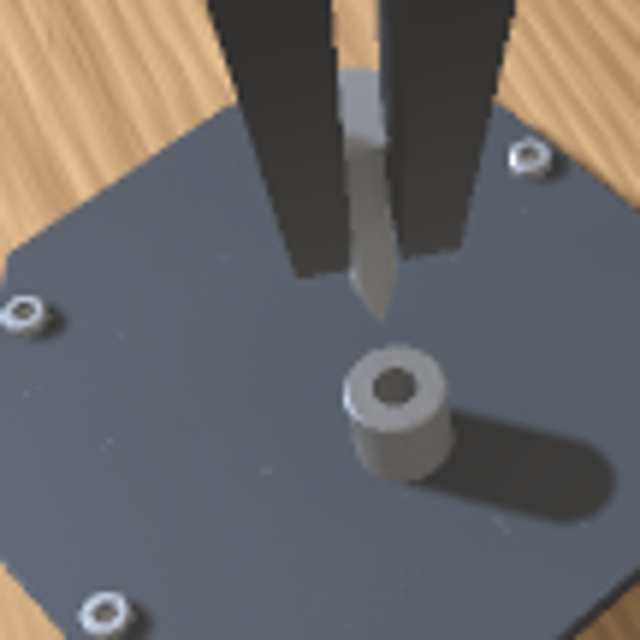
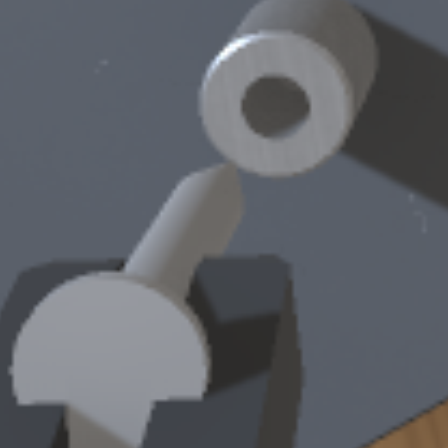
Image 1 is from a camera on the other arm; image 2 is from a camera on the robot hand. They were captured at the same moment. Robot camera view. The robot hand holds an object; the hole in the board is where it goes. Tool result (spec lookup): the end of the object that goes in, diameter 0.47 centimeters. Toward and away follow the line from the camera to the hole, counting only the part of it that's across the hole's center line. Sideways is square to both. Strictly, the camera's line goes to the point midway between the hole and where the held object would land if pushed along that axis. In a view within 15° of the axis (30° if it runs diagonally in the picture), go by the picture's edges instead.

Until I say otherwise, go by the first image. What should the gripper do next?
It's lined up and straight, so push it straight in.

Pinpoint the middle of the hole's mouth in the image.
x=395, y=386

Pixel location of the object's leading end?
x=380, y=319

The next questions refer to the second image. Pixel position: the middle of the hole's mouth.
x=275, y=107

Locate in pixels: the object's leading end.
x=230, y=166

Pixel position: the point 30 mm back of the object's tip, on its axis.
x=110, y=369

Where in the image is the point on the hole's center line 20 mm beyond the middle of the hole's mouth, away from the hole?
x=209, y=217

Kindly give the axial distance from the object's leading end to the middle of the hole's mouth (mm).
12.3 mm

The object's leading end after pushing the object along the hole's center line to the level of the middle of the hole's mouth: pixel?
x=269, y=102

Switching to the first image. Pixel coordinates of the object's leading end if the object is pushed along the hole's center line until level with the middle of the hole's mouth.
x=391, y=384
